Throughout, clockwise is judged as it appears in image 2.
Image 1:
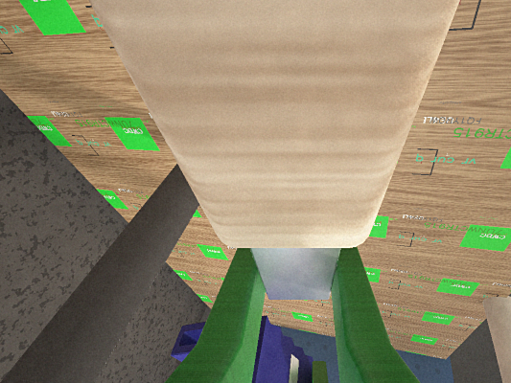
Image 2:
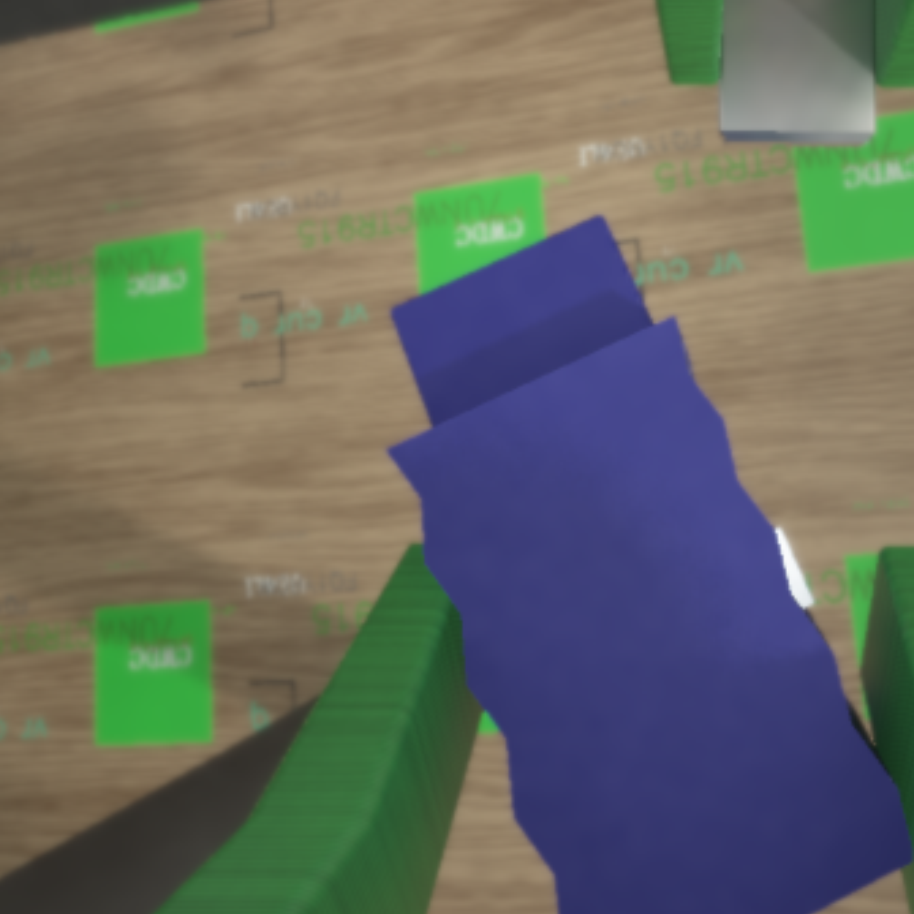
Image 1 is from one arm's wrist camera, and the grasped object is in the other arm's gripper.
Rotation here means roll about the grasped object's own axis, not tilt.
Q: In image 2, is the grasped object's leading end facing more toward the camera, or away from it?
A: away

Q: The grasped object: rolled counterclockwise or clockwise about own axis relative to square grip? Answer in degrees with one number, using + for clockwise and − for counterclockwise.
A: -3

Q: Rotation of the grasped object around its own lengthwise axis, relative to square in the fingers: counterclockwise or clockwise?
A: counterclockwise
